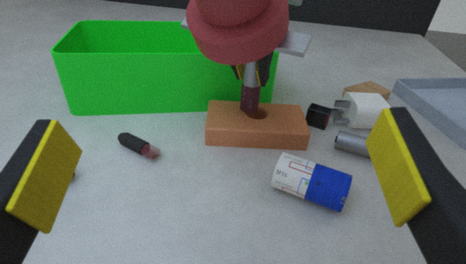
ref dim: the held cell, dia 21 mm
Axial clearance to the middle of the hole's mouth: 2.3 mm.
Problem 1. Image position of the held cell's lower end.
(249, 108)
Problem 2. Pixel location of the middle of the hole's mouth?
(256, 112)
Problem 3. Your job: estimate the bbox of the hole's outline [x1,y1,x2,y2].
[246, 107, 267, 118]
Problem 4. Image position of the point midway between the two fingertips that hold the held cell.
(252, 77)
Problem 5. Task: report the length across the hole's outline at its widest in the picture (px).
21
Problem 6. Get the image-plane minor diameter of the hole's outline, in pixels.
11
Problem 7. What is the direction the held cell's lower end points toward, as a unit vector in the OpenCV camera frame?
[-0.05, 0.77, 0.64]
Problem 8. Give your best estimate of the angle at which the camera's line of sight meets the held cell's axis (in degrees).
55.2
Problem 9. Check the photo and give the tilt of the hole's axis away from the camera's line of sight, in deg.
58.4
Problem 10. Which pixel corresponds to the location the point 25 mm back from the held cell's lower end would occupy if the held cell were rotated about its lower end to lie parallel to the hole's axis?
(251, 88)
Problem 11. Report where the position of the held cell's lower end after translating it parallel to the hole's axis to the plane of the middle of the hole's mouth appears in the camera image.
(248, 109)
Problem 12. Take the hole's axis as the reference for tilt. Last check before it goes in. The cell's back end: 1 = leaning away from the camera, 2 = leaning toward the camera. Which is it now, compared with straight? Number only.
2
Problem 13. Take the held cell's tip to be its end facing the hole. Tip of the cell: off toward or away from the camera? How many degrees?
Away, 4.0°
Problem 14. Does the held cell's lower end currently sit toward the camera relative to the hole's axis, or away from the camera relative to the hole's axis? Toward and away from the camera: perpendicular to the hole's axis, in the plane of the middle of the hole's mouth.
away
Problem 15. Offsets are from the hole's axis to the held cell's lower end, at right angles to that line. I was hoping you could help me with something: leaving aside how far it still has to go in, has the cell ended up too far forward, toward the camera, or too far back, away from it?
back
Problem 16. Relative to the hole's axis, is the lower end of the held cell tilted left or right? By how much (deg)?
0.3 deg right
